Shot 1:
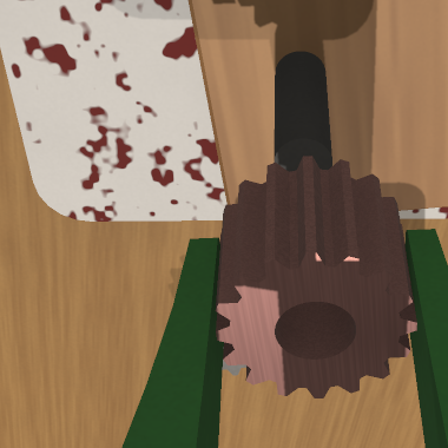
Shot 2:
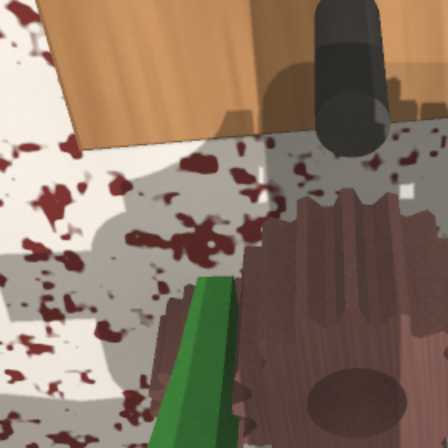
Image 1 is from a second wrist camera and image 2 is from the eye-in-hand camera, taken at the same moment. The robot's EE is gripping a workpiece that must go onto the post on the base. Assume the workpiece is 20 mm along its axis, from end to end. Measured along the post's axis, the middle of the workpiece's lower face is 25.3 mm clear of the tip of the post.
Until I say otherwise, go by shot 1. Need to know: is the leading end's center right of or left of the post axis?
right

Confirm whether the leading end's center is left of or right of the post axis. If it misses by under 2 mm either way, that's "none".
none

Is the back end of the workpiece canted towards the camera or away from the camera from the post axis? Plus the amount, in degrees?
0 degrees

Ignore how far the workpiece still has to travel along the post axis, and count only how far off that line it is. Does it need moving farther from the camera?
Yes.

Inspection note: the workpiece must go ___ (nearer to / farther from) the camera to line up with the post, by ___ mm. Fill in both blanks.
Farther from, 5.4 mm
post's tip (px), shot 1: [303, 163]
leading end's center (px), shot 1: [311, 231]
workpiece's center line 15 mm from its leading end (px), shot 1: [314, 303]
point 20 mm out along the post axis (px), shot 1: [305, 238]
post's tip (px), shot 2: [352, 125]
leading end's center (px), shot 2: [351, 280]
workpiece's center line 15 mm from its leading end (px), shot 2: [355, 368]
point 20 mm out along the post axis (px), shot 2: [357, 215]
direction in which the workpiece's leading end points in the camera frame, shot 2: [-0.03, -0.67, 0.74]
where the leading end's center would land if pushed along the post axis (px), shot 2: [346, 160]
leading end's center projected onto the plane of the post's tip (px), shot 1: [307, 136]
